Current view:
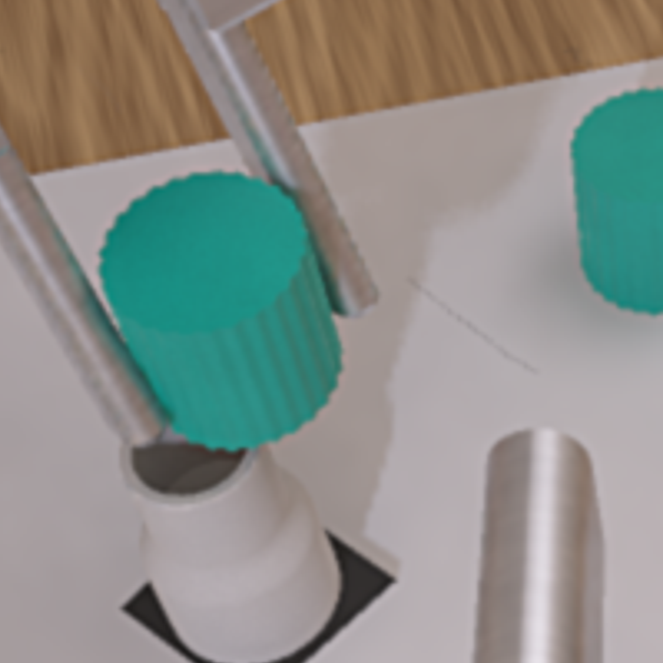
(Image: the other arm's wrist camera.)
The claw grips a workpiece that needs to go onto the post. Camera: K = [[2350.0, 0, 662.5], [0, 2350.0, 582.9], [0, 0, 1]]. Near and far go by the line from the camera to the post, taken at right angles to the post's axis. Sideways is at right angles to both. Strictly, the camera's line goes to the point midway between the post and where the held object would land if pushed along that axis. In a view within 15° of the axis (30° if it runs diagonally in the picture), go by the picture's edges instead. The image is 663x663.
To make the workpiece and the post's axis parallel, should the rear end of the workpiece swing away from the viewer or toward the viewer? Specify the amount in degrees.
away, 2 degrees
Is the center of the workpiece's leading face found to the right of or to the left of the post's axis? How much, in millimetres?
right, 12 mm
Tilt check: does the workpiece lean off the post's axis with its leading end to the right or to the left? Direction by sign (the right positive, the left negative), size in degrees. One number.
-1
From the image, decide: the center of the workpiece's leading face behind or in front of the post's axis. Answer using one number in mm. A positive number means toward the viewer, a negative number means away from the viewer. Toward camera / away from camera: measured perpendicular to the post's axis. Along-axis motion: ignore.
-4
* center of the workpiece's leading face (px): (246, 369)
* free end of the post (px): (189, 447)
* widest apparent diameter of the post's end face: 142 px
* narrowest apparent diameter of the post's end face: 108 px
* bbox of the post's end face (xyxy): [120, 390, 258, 504]
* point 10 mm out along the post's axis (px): (170, 405)
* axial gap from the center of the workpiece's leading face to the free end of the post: 7 mm
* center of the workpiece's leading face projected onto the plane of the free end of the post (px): (257, 398)
